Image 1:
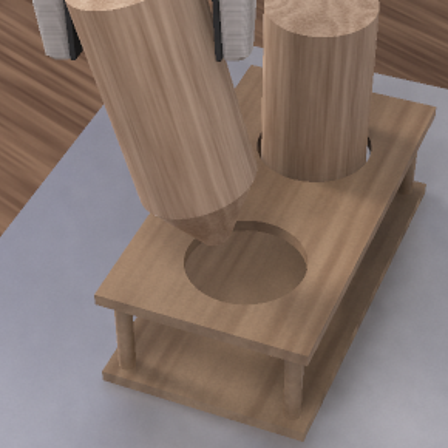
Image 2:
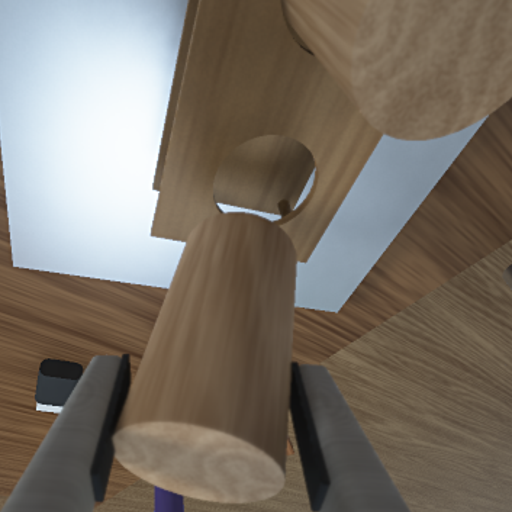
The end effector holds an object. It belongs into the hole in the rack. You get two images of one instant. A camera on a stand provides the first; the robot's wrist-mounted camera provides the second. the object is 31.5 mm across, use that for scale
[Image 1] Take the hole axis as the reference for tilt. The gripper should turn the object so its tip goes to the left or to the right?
So the tip goes to the left.
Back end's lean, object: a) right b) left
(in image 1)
b
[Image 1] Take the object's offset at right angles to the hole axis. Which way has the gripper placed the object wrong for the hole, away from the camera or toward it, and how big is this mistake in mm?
Toward the camera, 3.8 mm.
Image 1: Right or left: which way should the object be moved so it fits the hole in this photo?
right
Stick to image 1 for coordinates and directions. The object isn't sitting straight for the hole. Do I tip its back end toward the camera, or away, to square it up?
Toward
